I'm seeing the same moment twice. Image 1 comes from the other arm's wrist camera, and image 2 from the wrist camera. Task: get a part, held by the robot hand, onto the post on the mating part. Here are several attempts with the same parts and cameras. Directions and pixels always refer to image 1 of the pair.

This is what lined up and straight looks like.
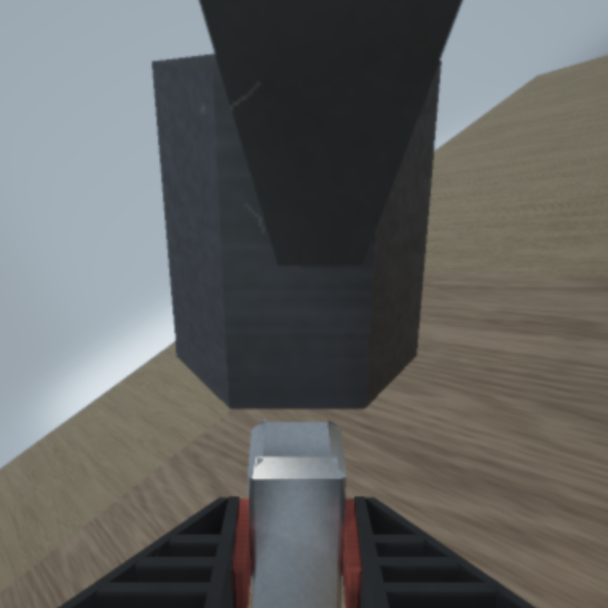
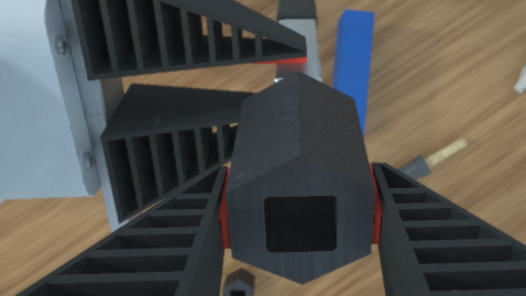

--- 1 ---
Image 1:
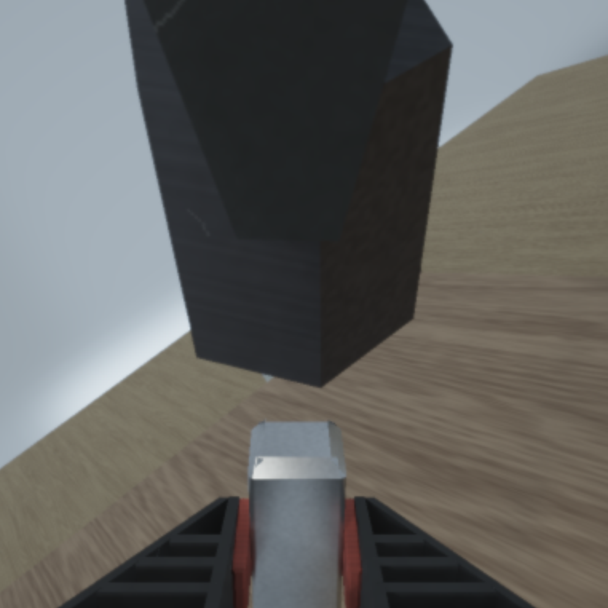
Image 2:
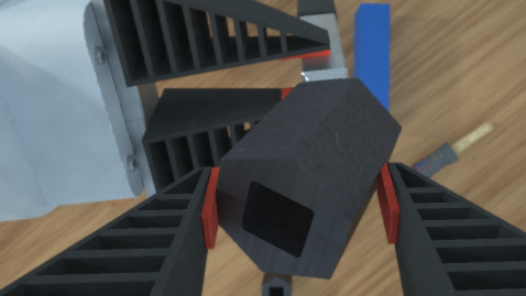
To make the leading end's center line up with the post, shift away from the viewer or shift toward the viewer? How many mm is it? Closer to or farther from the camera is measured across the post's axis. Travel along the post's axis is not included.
2.6 mm toward
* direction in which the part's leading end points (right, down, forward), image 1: [0.03, 0.59, 0.80]
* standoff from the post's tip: 19.7 mm
